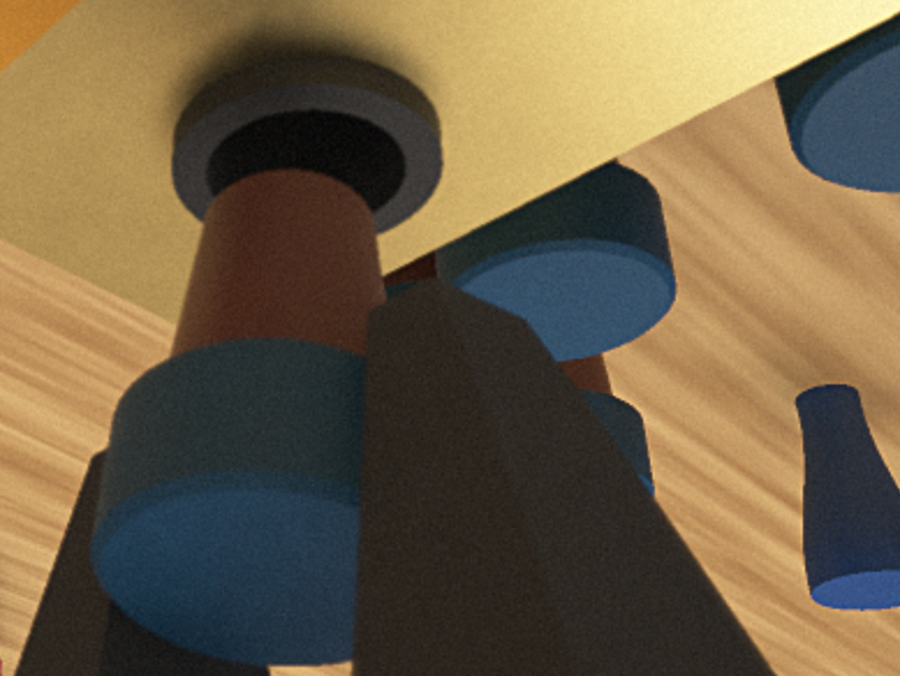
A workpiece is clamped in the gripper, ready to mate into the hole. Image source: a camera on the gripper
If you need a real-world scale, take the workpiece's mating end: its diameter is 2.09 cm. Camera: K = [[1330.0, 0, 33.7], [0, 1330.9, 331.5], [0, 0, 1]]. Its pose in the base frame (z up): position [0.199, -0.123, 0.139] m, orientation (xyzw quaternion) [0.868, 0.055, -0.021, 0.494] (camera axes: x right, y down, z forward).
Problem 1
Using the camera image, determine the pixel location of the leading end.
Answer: (288, 233)
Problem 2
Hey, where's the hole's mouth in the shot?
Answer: (304, 174)
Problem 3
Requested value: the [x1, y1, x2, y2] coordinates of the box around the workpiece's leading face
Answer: [203, 170, 375, 291]
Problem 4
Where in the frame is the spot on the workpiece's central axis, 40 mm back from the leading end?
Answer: (267, 576)
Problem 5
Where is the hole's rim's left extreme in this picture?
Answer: (206, 177)
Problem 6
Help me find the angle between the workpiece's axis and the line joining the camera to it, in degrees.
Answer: 44°
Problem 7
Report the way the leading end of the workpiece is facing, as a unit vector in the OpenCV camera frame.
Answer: [0.17, -0.75, 0.64]
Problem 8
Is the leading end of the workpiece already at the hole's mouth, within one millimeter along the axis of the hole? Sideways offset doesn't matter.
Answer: no
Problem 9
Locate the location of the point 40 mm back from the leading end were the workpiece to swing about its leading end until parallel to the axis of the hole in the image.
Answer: (291, 614)
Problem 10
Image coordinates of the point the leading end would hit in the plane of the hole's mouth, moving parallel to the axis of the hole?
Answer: (287, 147)
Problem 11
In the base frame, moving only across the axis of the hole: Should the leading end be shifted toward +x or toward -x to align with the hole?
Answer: +x
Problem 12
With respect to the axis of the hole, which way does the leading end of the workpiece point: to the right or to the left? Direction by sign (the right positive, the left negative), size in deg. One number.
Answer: 3
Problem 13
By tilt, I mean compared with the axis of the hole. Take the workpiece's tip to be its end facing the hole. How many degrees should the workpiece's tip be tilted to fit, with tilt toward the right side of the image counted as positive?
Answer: -3°
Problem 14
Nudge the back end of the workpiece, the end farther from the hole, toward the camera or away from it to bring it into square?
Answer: Away from it
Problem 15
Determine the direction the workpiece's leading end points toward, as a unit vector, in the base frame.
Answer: [0.09, -0.16, -0.98]
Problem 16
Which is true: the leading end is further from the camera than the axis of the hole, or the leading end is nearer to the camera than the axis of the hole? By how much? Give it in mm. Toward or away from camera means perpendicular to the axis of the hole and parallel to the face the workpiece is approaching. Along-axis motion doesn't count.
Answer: nearer, 4.7 mm
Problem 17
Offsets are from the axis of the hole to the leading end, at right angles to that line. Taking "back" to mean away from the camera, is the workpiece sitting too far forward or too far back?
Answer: too far forward
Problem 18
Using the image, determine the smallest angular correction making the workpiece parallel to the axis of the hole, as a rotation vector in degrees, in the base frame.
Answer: [9, 5, 0]
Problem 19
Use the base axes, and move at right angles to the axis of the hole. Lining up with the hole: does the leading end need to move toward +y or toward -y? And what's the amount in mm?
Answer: -y, 4.1 mm
